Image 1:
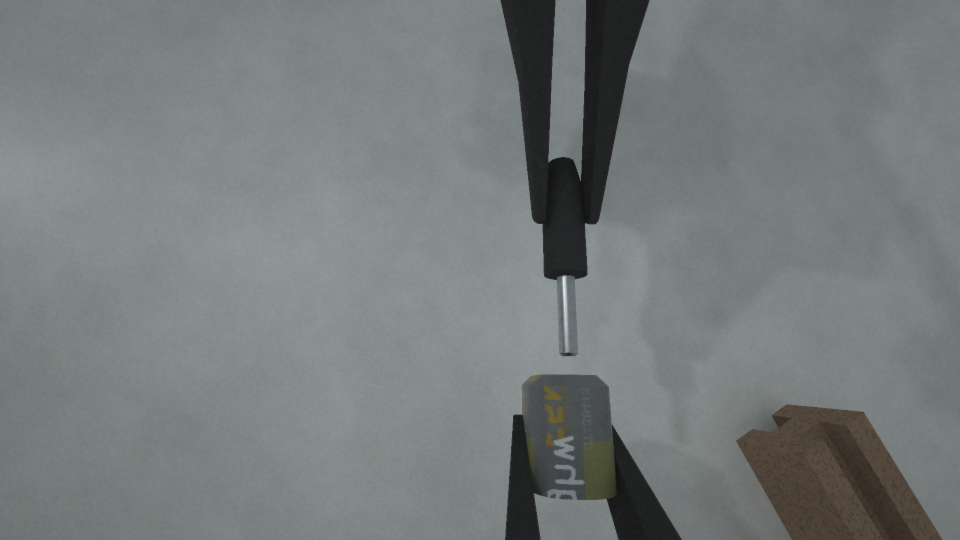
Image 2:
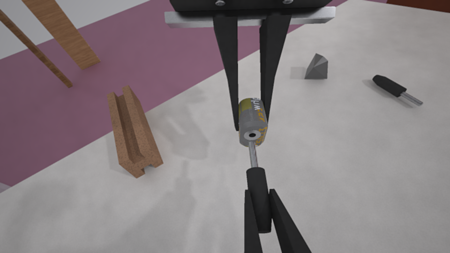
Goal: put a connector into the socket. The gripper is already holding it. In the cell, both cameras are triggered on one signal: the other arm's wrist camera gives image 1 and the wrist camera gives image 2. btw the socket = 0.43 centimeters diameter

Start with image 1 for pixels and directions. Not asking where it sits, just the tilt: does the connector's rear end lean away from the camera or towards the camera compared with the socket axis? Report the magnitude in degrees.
0 deg
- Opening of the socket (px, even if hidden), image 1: (567, 375)
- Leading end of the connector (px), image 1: (568, 356)
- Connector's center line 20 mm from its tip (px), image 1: (565, 266)
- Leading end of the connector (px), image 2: (251, 142)
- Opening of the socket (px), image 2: (252, 135)
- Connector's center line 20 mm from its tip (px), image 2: (255, 174)
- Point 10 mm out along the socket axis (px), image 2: (254, 149)
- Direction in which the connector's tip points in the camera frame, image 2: [-0.02, -0.78, 0.63]
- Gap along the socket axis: 0.004 m
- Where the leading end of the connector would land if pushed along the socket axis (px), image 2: (250, 136)
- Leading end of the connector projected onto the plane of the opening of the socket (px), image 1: (569, 375)
